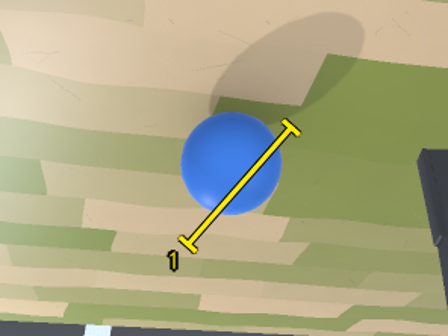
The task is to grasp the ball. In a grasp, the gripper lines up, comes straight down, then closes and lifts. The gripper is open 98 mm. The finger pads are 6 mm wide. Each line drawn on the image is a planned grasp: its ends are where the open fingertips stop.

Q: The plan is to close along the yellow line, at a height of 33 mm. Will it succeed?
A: No.
